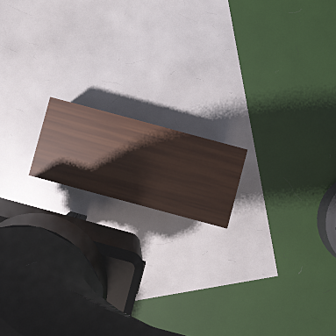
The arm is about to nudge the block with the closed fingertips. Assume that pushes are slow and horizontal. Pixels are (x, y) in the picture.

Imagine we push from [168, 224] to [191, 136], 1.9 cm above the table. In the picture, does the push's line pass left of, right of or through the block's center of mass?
Right of it

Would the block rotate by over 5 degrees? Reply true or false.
true
